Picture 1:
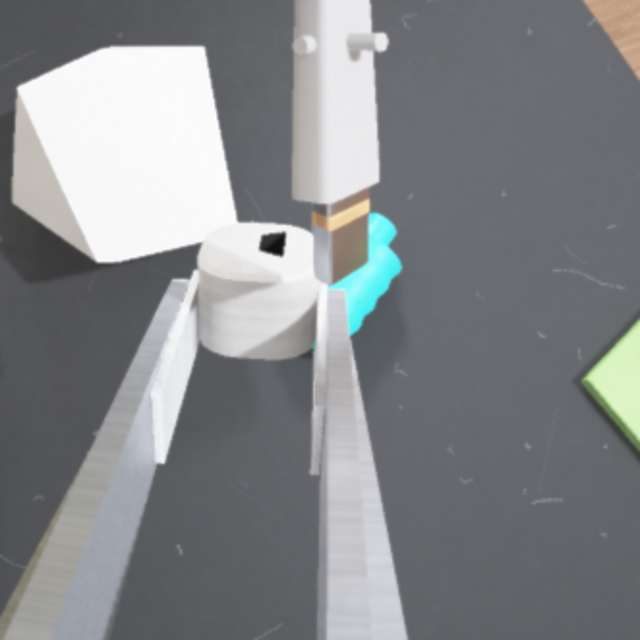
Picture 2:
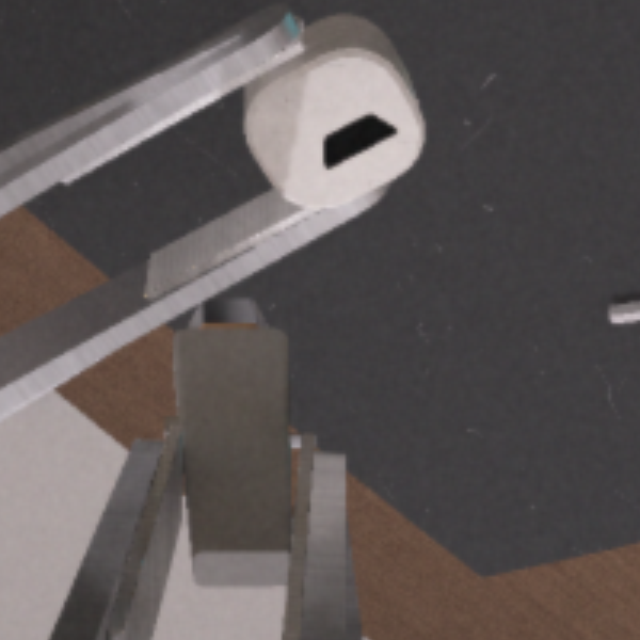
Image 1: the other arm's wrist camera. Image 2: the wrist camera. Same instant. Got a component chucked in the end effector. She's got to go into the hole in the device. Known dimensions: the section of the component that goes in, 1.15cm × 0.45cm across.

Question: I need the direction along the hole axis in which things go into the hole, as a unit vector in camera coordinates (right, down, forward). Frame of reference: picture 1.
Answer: [-0.05, 0.94, 0.33]
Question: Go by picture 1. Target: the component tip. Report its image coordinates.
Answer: (338, 272)
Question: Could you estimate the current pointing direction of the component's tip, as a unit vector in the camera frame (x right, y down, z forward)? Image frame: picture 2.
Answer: [-0.07, -0.37, 0.92]
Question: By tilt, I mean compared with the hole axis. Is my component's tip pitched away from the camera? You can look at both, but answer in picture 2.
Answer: Yes.
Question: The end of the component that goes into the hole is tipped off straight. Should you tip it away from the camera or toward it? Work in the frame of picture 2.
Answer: toward
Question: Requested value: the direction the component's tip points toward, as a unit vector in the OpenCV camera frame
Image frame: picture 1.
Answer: [0.03, 0.97, 0.24]
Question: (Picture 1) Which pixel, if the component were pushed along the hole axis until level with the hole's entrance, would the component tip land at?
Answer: (335, 321)
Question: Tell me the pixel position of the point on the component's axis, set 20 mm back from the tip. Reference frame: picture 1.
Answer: (336, 138)
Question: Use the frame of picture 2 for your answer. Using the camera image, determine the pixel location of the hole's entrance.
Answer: (354, 138)
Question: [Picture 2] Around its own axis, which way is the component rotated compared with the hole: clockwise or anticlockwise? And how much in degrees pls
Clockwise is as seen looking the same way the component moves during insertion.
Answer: 32° clockwise
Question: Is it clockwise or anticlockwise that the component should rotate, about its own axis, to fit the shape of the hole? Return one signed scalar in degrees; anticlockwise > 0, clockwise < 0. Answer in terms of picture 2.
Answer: 32
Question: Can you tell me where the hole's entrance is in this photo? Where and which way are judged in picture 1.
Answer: (272, 243)
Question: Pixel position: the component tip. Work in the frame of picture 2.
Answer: (227, 312)
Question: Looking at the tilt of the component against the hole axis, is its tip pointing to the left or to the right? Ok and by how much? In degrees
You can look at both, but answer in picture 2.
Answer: 3° left
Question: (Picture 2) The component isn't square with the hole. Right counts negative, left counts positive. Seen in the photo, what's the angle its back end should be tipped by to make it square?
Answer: 3°
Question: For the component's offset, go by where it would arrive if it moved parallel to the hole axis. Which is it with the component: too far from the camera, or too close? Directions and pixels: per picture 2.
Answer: Too far from the camera, 22.5 mm.
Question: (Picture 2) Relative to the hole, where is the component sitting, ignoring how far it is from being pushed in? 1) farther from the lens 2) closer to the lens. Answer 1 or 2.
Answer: 1
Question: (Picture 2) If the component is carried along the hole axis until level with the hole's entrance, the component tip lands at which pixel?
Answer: (228, 283)
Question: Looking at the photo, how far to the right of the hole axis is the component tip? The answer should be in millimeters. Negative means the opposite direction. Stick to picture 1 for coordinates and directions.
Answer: 11.1
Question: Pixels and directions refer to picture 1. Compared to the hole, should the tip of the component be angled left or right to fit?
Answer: Left.
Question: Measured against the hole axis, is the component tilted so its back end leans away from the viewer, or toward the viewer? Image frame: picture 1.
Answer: Away
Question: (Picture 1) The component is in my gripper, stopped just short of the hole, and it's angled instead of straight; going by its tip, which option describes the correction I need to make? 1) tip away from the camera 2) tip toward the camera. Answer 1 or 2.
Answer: 1
